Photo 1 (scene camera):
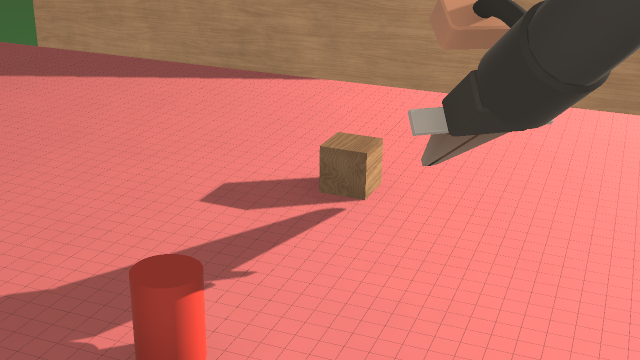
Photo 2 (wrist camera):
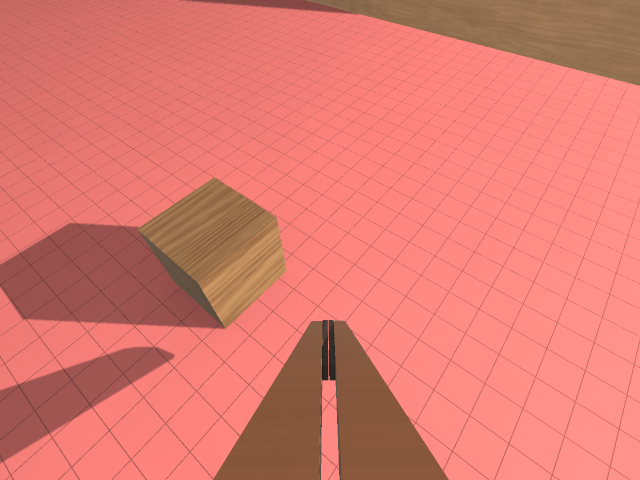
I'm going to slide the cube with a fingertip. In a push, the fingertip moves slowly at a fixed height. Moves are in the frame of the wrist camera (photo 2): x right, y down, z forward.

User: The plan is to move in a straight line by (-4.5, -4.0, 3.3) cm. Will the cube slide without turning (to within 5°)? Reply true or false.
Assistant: false

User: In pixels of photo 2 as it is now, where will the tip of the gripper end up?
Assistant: (225, 218)

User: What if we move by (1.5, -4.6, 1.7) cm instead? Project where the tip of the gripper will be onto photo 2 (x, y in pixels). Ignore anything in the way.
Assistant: (363, 201)
